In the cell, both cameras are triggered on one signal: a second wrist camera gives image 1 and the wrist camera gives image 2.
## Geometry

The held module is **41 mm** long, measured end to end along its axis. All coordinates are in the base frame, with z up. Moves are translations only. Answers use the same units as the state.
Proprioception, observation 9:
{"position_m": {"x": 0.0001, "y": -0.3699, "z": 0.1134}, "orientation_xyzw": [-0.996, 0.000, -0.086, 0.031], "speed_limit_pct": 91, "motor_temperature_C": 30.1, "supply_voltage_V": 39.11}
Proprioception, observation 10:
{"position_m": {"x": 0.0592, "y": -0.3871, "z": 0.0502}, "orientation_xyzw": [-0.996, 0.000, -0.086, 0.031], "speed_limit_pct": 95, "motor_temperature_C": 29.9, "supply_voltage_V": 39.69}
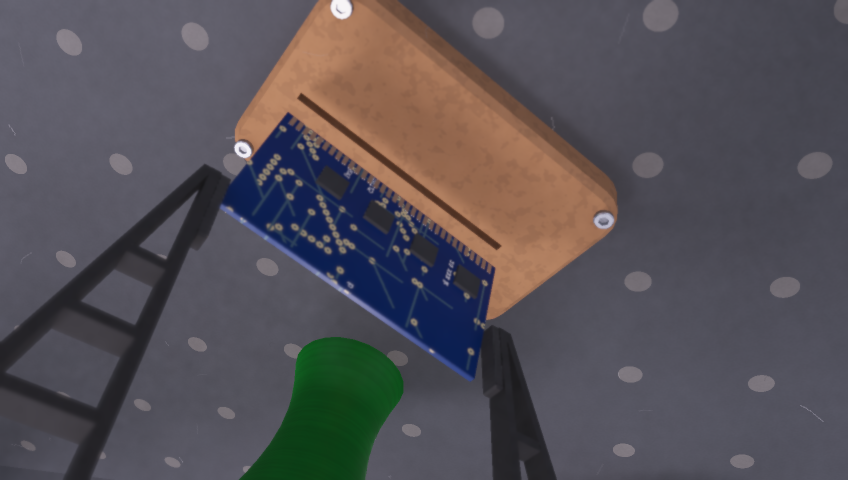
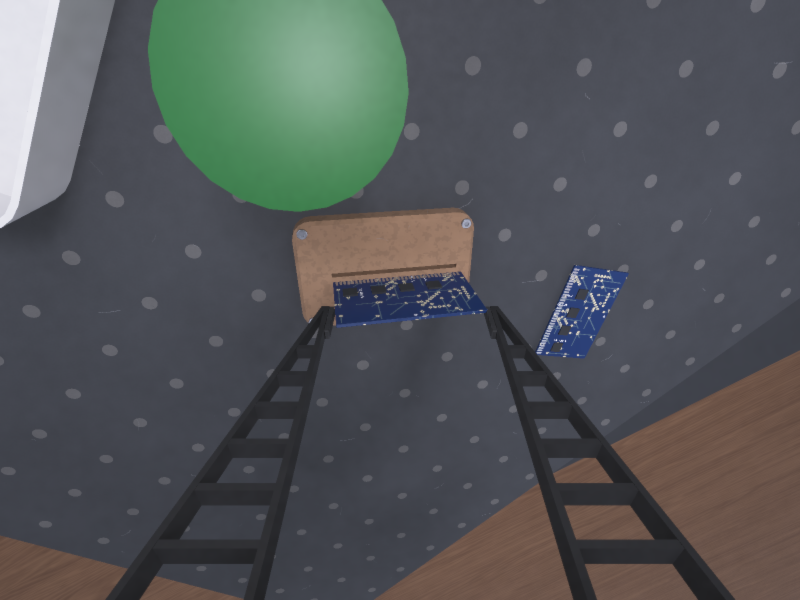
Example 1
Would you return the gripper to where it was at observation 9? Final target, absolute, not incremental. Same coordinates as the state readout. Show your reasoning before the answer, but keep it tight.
Now at {"x": 0.0592, "y": -0.3871, "z": 0.0502}
Move by {"x": -0.0591, "y": 0.0172, "z": 0.0632}
x: 0.0592 - 0.0591 = 0.0001
y: -0.3871 + 0.0172 = -0.3699
z: 0.0502 + 0.0632 = 0.1134
So: {"x": 0.0001, "y": -0.3699, "z": 0.1134}
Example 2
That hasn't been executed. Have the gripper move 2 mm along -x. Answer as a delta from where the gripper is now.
{"x": -0.0020, "y": 0.0000, "z": 0.0000}
